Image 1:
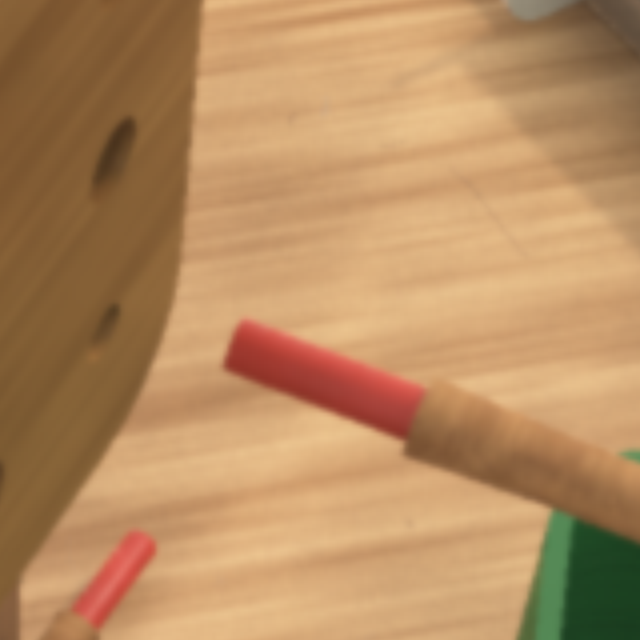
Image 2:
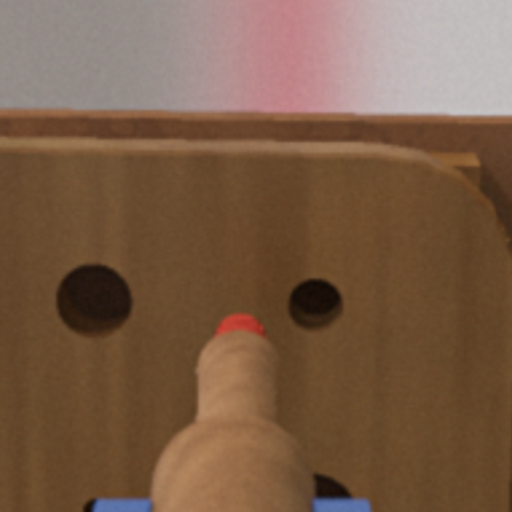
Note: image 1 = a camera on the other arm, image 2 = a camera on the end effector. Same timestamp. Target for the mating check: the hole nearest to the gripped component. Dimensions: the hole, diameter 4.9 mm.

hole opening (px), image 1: [104, 332]
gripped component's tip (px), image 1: [233, 343]
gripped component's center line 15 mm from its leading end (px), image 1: [421, 417]
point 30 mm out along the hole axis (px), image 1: [456, 491]
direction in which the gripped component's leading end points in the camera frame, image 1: [-0.90, -0.39, 0.22]
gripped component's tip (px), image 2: [240, 339]
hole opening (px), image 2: [315, 305]
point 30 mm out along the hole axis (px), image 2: [309, 398]
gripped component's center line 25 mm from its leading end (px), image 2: [237, 396]
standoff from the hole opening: 11.0 mm
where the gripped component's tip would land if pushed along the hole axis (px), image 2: [246, 308]
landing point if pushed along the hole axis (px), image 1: [104, 286]
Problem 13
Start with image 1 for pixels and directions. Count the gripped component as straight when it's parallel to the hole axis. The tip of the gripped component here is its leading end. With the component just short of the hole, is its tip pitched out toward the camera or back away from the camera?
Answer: Out toward the camera
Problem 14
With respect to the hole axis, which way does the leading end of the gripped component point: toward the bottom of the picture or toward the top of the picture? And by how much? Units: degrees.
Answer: 2° down
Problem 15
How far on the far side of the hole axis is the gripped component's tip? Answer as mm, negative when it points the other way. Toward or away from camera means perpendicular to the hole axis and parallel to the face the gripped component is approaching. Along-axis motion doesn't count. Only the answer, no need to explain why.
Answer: -5.1
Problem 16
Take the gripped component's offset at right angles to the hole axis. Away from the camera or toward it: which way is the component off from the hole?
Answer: toward
